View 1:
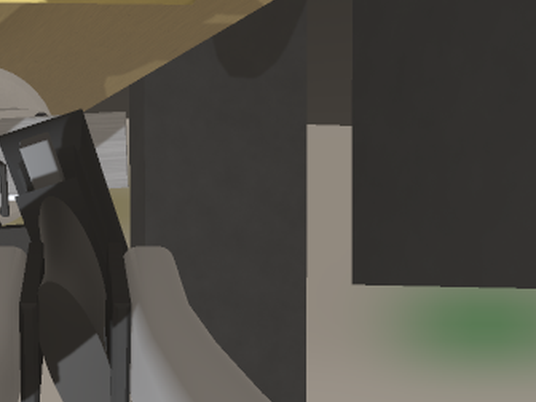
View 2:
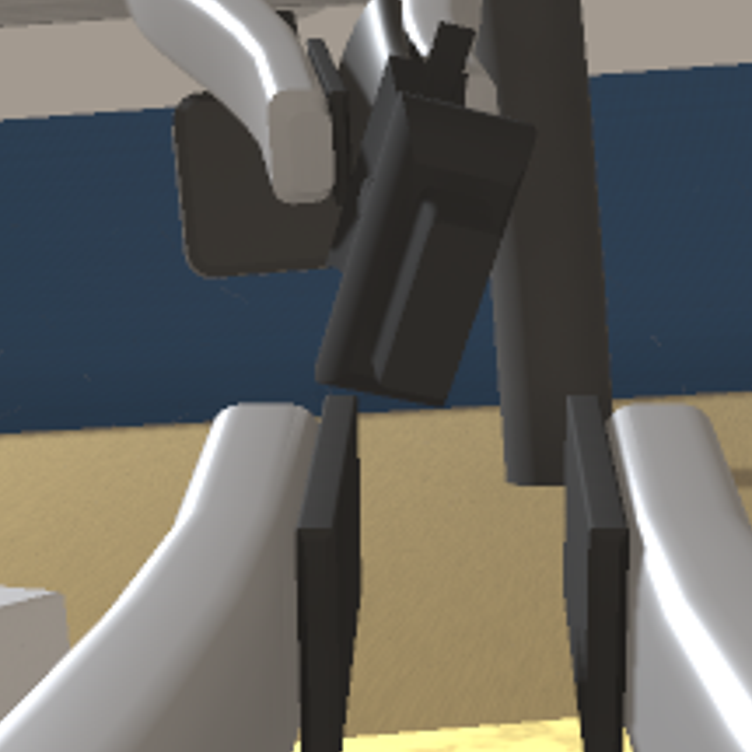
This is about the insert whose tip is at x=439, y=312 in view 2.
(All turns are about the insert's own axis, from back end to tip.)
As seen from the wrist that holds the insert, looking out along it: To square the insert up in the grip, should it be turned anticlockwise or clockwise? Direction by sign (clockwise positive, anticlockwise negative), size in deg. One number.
+18

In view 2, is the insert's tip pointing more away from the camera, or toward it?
Toward

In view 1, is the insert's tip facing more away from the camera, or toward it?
Away
